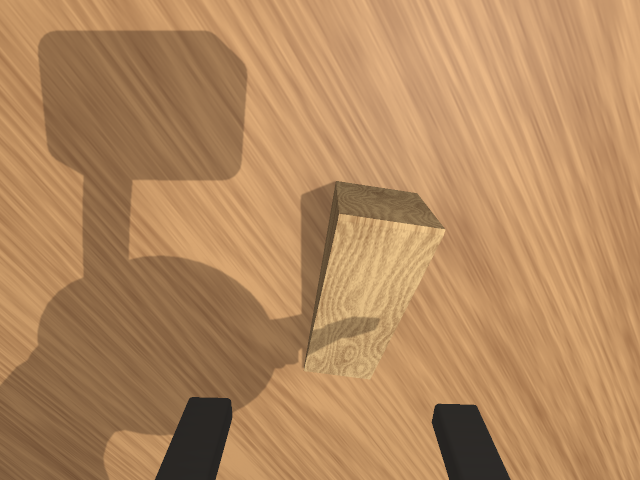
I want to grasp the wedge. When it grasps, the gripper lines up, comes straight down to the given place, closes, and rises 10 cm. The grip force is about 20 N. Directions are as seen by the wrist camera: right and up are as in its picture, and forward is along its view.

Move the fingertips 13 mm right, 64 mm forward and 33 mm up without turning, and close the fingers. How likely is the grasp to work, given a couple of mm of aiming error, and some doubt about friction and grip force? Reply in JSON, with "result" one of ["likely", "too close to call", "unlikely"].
{"result": "likely"}

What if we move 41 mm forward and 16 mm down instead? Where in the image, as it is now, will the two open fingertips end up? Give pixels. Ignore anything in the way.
(258, 401) and (399, 404)

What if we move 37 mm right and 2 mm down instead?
(373, 415) and (574, 420)
